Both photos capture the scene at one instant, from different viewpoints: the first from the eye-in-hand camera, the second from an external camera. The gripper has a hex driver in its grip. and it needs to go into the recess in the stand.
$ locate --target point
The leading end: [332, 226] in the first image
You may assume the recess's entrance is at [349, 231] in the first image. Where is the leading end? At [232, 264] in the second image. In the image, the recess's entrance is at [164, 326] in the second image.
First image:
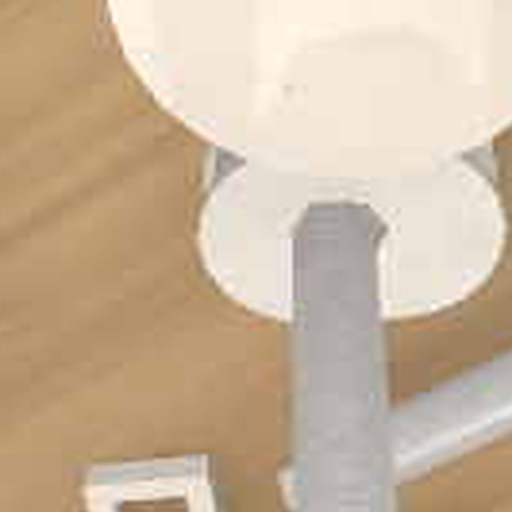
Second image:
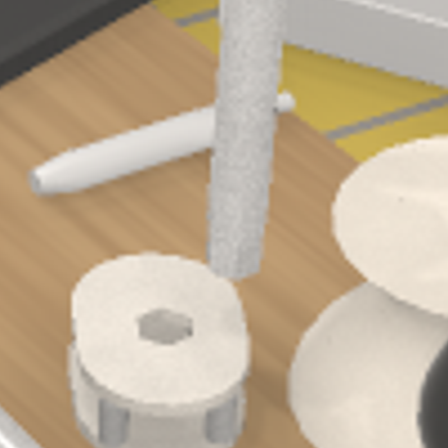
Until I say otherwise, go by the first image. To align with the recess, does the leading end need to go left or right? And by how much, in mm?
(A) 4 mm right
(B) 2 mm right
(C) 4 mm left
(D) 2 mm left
B
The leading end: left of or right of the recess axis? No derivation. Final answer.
Left
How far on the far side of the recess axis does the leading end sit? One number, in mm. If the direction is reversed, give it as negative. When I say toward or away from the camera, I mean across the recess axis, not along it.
-11
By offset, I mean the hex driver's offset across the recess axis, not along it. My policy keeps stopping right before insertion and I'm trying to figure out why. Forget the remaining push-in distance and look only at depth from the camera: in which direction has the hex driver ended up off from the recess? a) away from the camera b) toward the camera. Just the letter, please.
b
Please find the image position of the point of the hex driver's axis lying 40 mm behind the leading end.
[345, 492]
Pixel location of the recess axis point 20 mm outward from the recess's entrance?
[352, 343]
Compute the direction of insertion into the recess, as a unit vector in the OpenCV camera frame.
[0.02, -0.52, 0.85]
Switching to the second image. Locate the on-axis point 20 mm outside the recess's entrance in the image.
[170, 232]
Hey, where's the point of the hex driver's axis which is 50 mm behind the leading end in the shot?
[253, 23]
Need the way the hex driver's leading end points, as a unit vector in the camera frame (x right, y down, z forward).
[0.01, 0.80, 0.60]
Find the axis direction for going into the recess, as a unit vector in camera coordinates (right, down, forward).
[0.01, 0.81, 0.59]
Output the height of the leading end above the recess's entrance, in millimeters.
12 mm
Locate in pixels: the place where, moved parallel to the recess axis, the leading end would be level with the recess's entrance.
[228, 319]
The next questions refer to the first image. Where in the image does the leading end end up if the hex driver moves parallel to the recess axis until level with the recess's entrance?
[331, 164]
